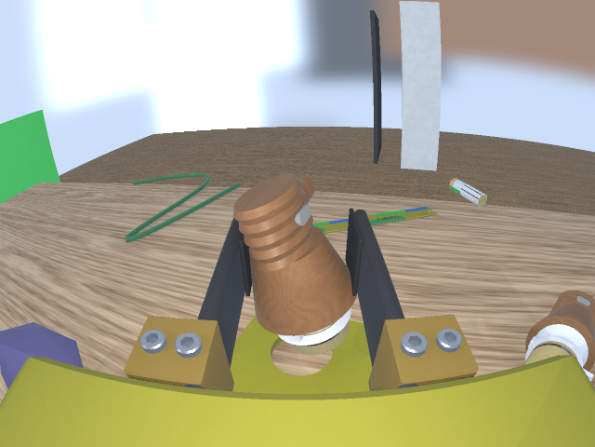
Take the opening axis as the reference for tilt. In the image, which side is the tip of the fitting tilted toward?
Right
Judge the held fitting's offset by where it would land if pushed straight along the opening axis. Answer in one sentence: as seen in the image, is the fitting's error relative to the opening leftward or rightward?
Its error is rightward.
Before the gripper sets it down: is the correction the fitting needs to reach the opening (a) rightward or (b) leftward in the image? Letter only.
b
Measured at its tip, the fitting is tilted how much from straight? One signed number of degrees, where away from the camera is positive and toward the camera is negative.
-3°
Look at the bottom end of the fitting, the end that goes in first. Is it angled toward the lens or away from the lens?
toward
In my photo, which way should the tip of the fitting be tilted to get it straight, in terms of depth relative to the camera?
Away from the camera
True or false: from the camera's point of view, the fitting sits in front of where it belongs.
True
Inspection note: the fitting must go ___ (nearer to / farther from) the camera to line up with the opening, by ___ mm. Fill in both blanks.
Farther from, 10.5 mm
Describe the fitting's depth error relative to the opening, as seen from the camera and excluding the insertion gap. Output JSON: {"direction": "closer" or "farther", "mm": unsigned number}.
{"direction": "closer", "mm": 10.5}
